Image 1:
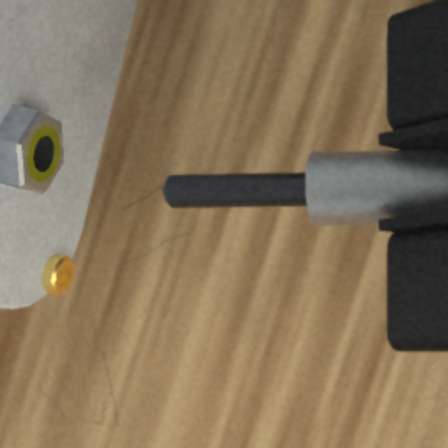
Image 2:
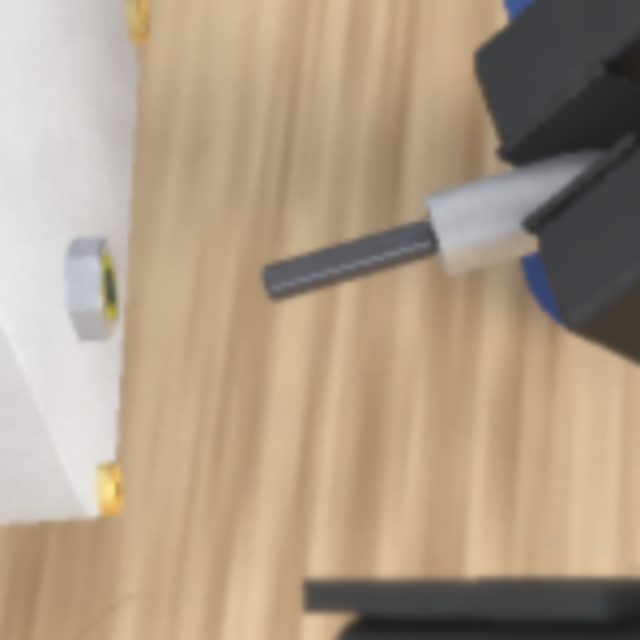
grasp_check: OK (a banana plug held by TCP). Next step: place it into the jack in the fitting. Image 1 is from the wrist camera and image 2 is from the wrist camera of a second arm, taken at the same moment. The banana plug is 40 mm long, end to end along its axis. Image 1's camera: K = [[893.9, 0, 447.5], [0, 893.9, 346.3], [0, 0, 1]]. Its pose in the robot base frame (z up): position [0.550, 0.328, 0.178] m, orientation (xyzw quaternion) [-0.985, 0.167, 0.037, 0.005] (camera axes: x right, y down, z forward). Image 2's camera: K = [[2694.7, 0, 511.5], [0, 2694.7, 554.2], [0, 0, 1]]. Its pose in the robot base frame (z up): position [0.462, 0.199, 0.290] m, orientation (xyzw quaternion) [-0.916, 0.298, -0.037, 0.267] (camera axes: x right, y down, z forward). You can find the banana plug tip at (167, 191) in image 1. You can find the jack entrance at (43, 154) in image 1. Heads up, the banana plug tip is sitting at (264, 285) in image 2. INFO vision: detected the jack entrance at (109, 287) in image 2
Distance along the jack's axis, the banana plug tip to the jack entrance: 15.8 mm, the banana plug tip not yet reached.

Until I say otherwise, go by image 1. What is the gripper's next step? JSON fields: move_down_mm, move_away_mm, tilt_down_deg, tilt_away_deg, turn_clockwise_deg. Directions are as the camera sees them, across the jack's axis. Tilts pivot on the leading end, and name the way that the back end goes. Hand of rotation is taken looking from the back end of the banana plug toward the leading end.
{"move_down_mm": -0.9, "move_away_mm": -0.4, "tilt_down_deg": 14, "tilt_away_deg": 0, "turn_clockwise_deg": 0}
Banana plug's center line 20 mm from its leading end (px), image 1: (331, 188)
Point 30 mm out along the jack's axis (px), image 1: (280, 211)
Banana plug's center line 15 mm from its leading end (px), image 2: (406, 244)
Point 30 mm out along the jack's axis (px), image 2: (402, 265)
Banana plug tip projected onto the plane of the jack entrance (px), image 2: (110, 297)
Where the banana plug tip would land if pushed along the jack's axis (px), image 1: (44, 161)
